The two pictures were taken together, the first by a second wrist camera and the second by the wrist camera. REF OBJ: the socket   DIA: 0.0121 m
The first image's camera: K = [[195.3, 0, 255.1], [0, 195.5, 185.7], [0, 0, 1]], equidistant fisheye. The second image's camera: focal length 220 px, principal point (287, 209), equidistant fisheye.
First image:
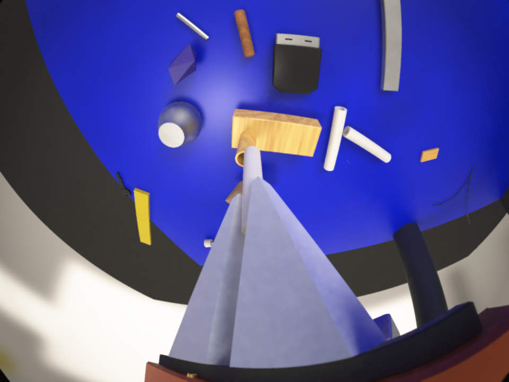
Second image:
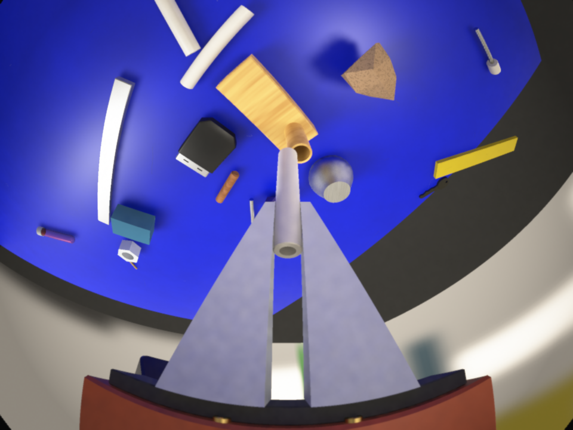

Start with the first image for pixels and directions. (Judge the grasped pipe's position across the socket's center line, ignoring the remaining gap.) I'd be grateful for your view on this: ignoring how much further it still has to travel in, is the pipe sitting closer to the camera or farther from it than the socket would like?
closer
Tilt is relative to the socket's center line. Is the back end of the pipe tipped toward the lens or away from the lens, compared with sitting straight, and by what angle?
Toward the lens, 5.0°
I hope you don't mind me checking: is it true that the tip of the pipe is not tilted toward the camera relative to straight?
Yes
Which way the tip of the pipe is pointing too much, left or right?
It points too much to the left.
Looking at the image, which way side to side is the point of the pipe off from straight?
Left
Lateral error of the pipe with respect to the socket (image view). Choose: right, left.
Right
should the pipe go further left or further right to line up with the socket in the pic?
further left
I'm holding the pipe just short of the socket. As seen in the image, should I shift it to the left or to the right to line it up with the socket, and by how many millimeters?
To the left, 5 mm
